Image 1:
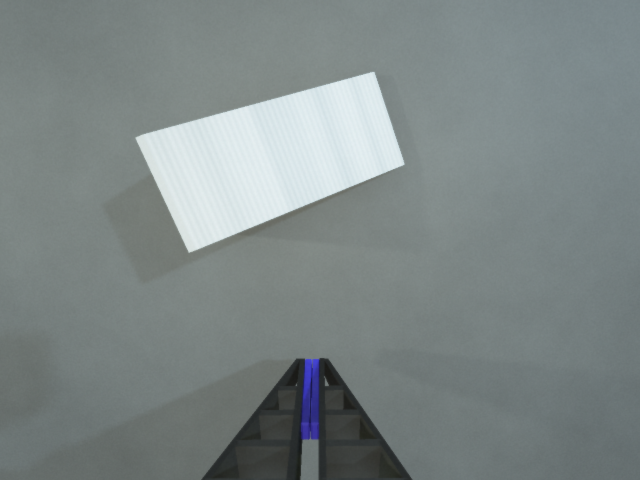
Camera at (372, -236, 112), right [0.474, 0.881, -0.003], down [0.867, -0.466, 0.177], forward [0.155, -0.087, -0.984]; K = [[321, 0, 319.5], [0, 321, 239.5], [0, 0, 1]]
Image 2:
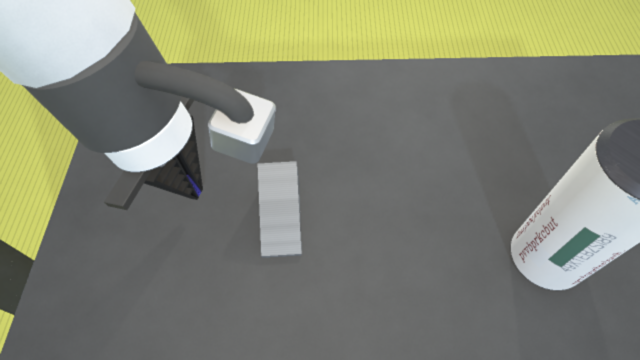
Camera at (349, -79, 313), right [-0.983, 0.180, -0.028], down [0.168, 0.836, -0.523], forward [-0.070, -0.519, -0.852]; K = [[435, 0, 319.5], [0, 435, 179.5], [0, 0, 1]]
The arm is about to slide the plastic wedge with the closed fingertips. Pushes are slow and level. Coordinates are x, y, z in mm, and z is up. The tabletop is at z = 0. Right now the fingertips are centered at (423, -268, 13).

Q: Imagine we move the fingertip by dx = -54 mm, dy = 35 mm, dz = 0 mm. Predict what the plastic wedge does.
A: It slides, and turns counterclockwise by about 20° (seen from above).
